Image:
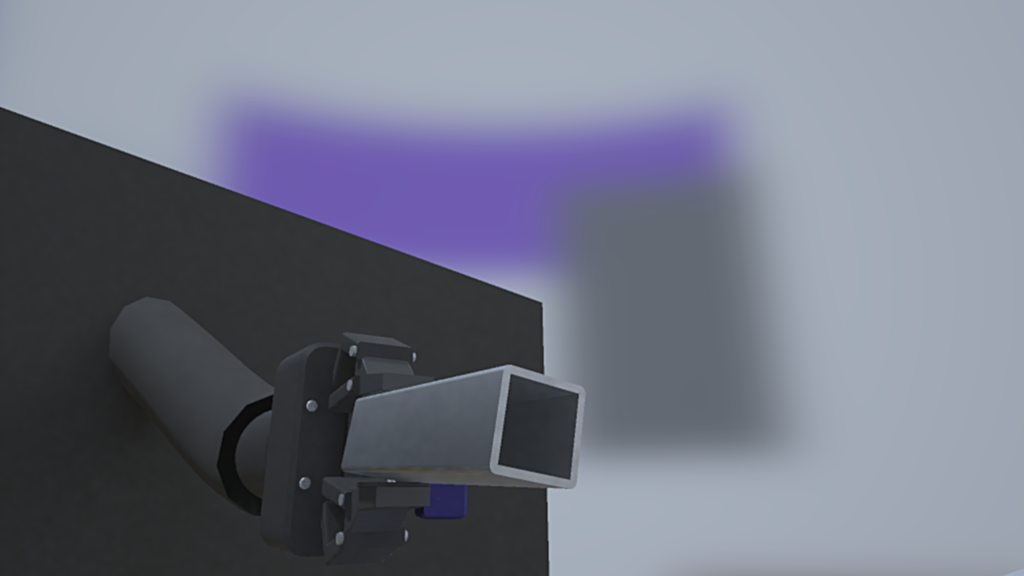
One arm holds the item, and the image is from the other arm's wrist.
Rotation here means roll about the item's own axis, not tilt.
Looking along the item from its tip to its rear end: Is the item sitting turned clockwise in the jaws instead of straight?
Yes
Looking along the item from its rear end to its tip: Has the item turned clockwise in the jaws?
No
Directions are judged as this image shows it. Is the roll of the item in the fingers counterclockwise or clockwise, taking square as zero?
Clockwise
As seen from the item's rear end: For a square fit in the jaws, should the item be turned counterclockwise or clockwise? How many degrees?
Clockwise, 8.8 degrees
